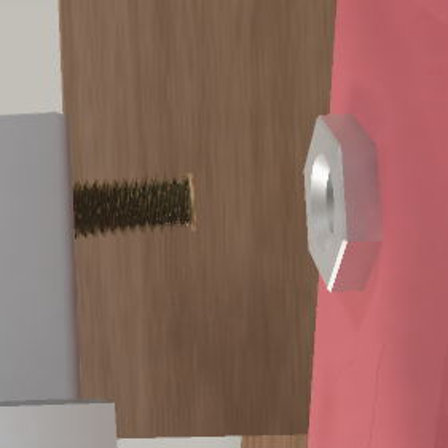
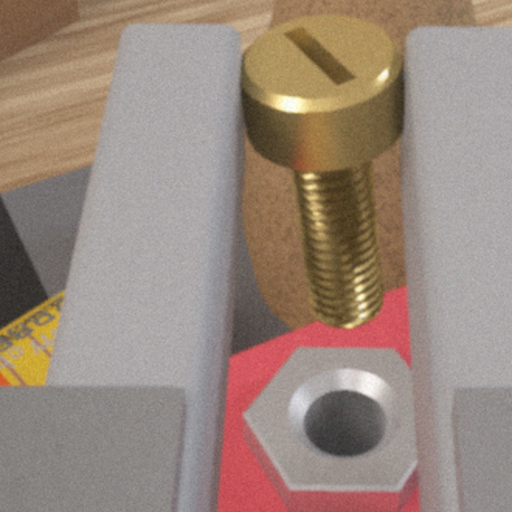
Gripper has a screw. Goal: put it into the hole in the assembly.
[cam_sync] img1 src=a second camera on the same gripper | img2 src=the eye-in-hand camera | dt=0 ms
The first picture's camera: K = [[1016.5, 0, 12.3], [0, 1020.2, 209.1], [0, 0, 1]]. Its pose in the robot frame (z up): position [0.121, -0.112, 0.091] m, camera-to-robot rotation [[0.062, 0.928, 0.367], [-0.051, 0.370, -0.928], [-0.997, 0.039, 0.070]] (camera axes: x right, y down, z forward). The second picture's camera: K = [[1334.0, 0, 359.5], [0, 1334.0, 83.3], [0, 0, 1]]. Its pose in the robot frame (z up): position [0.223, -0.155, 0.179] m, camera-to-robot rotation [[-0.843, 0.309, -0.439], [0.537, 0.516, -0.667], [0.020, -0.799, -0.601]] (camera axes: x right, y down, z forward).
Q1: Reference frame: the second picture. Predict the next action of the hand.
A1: Tilt the screw's tail end 6° right, pivoting on its tip. Shift the screw 1.0 mm to the near side. Then slide it straight in.
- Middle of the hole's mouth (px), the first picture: (321, 202)
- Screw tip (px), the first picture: (194, 201)
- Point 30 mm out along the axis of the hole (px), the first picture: (89, 211)
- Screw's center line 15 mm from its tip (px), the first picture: (80, 209)
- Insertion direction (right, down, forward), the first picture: [1.00, -0.04, -0.07]
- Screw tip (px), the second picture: (347, 303)
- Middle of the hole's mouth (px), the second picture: (345, 413)
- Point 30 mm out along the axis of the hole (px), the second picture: (349, 213)
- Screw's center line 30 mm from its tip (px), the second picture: (320, 67)
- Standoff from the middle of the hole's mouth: 16.3 mm
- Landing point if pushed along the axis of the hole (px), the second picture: (345, 405)
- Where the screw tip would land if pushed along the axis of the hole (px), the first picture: (320, 196)
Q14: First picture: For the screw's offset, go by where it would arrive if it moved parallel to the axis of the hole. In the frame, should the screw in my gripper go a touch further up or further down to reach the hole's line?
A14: down
